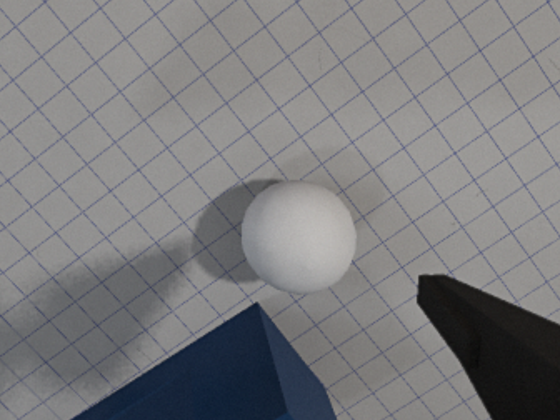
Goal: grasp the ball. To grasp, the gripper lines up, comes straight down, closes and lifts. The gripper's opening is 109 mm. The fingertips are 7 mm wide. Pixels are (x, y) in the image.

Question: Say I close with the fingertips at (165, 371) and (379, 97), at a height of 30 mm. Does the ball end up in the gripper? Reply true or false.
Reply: false
